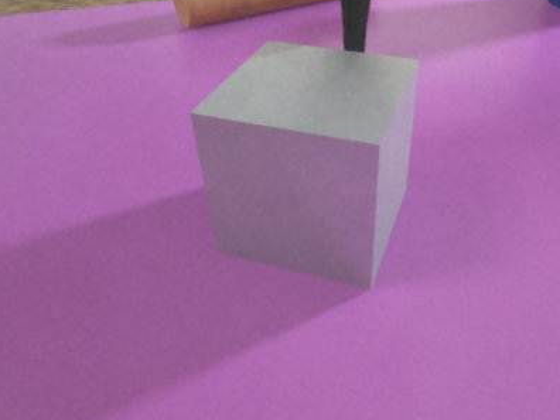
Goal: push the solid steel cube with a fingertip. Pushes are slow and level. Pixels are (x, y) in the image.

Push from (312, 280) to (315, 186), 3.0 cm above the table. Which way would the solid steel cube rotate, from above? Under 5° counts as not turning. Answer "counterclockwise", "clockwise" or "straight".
straight
